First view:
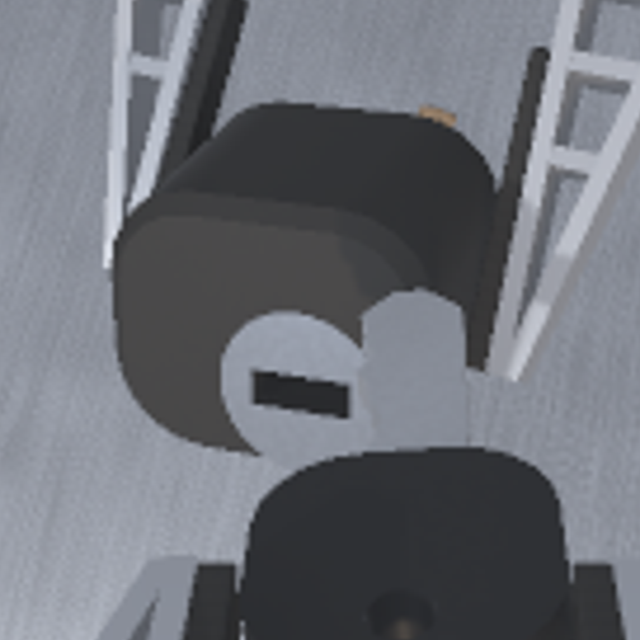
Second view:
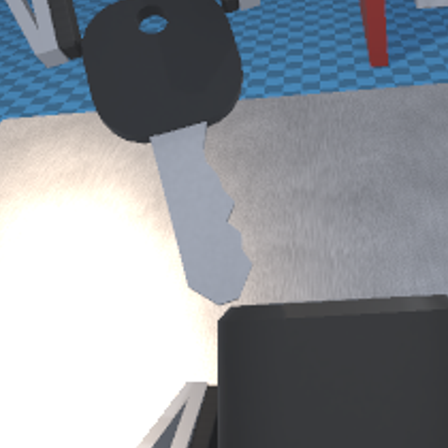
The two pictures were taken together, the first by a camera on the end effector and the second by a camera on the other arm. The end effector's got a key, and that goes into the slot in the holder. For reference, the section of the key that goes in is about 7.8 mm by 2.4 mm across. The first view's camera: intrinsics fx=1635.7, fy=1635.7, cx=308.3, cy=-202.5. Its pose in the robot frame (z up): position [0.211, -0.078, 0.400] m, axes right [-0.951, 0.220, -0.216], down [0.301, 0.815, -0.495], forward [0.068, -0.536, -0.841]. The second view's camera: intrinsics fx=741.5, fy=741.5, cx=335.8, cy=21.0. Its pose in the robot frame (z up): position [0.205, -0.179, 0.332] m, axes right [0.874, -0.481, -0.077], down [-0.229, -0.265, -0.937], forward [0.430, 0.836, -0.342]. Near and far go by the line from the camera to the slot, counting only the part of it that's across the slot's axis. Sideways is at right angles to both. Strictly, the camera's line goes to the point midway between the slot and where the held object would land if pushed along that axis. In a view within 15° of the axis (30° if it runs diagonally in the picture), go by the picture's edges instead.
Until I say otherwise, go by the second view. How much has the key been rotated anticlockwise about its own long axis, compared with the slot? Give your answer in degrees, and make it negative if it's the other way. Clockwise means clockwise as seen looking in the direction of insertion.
+4.8
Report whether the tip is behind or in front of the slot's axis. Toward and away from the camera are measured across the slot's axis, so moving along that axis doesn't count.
in front
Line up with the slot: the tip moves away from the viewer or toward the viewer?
away
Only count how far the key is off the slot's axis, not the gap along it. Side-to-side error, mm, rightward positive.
-9.8 mm
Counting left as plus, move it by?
-9.8 mm
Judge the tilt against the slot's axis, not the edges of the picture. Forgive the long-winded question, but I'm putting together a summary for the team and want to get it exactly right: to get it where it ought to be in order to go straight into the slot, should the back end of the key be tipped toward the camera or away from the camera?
Toward
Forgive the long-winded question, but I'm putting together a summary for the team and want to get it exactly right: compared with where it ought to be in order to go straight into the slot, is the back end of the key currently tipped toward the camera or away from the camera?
Away
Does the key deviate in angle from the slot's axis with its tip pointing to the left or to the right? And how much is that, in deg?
15.9 degrees right
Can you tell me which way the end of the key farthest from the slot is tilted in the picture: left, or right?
Left
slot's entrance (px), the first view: (300, 393)
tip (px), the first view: (411, 305)
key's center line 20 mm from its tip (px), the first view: (408, 466)
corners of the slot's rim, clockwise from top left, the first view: (250, 368), (350, 384), (351, 419), (252, 403)
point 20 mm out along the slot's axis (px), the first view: (198, 544)
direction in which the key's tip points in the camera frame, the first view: [0.07, -0.21, 0.97]
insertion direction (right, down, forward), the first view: [0.34, -0.18, 0.92]
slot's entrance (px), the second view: (311, 301)
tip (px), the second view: (229, 302)
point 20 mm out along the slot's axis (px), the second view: (305, 143)
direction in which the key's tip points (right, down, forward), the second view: [0.33, 0.88, -0.35]
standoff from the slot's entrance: 0.5 mm
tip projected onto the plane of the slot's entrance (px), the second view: (229, 306)
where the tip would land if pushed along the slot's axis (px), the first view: (413, 302)
